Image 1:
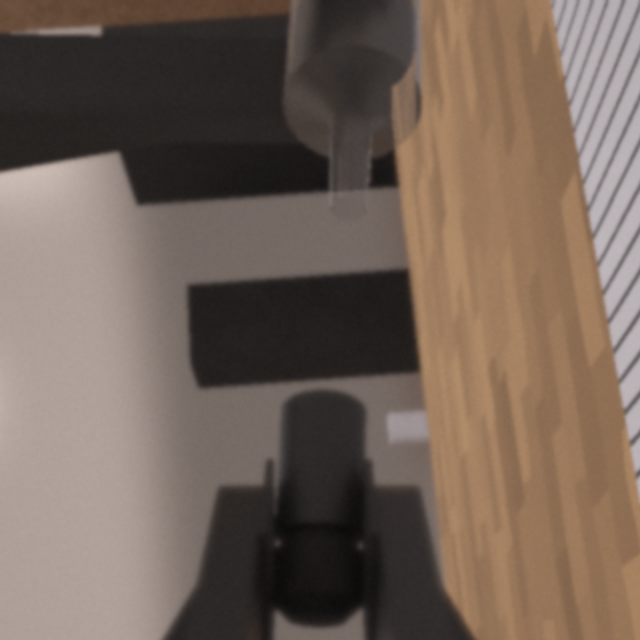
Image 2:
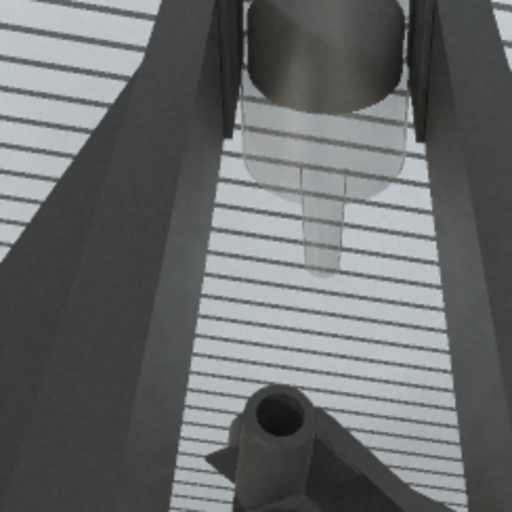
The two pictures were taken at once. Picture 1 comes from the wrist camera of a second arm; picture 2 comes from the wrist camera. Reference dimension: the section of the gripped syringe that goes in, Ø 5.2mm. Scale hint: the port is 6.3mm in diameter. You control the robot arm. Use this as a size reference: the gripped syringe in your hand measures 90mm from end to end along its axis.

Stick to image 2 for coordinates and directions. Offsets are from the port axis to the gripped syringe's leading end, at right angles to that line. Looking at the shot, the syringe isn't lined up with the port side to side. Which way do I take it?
Left
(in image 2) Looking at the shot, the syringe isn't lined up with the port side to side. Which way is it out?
Right
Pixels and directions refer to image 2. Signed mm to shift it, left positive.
2 mm
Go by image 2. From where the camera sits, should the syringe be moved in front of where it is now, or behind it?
in front
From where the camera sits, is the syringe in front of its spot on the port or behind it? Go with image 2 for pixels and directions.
behind
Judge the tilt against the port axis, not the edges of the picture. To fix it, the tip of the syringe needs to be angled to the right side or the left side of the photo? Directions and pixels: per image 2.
It needs to be angled to the left side.
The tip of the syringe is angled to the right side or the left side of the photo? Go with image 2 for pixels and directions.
It is angled to the right side.
